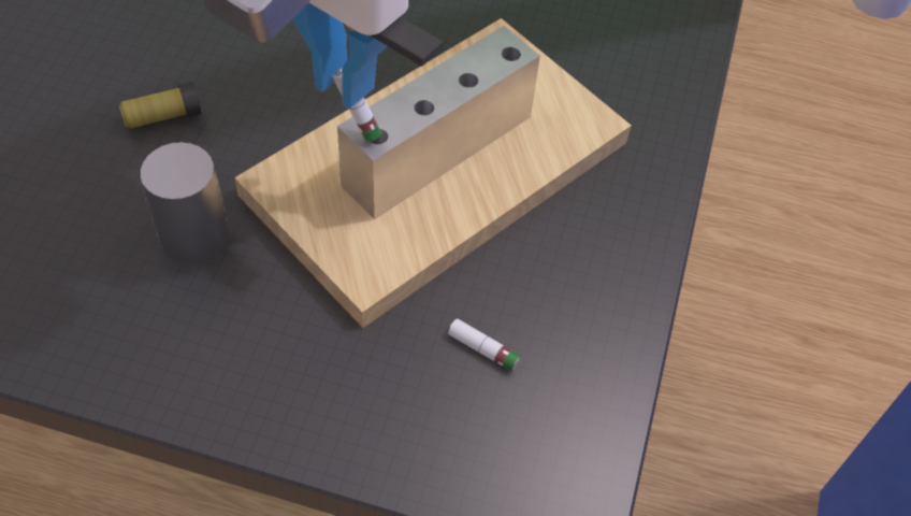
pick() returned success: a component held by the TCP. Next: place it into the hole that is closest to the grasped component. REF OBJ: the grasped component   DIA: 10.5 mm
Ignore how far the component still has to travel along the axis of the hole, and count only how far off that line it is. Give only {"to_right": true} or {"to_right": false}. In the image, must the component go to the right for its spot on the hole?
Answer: {"to_right": true}

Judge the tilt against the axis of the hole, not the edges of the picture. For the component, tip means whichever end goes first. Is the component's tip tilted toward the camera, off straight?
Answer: Yes.

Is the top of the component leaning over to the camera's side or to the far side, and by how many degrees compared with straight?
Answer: To the far side, 21 degrees.

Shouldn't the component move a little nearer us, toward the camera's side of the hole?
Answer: No

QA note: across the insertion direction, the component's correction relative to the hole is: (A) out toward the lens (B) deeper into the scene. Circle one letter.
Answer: B

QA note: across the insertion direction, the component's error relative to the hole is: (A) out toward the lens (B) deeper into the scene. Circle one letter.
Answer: A

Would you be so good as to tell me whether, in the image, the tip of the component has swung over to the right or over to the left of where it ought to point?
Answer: It has swung 23° over to the right.
